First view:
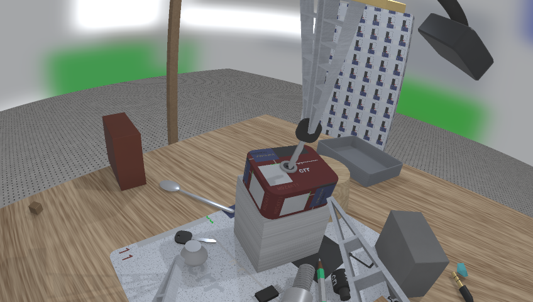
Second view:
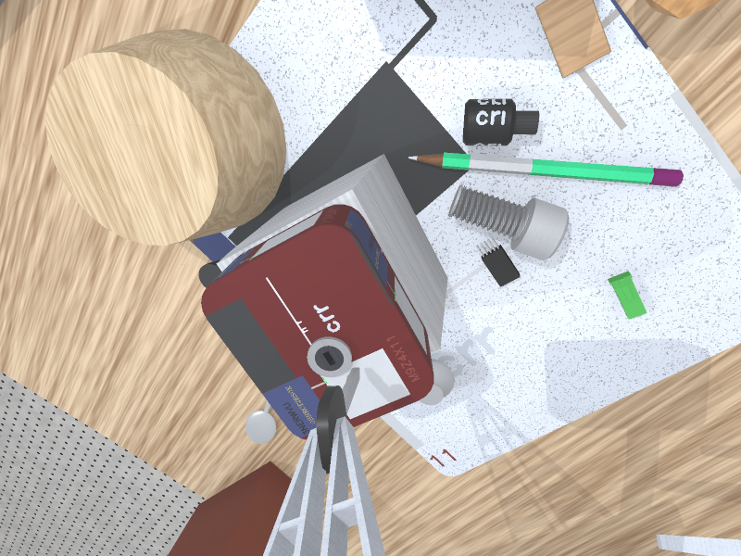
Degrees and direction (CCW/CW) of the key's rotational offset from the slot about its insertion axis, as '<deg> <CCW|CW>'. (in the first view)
20.8 CW
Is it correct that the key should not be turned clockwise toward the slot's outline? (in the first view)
Yes
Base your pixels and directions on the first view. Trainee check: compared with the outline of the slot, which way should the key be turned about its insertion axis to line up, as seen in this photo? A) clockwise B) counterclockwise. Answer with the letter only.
B
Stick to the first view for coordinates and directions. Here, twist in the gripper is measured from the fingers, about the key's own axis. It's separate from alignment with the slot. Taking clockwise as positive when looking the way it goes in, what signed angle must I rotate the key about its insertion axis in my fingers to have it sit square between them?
-20.6°
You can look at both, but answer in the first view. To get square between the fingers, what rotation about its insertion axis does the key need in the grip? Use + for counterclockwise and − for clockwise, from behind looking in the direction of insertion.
20.6°
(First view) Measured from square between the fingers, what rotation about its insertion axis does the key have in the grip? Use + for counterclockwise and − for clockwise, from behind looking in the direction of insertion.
-20.6°
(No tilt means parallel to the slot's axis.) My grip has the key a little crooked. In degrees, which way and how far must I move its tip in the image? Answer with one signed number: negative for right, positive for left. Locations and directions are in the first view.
-9.0°
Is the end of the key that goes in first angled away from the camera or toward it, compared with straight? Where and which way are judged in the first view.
toward
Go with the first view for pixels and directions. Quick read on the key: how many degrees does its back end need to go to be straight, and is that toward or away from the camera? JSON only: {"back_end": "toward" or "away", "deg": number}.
{"back_end": "toward", "deg": 6.6}
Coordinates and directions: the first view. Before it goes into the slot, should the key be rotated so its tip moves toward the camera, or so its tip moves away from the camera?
It should be rotated so its tip moves away from the camera.
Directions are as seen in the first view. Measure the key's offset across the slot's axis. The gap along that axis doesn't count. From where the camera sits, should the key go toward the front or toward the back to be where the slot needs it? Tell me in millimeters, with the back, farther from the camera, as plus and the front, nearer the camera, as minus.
+11.8 mm
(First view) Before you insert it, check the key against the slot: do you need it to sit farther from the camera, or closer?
Farther
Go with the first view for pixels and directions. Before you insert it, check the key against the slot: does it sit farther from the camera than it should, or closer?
Closer
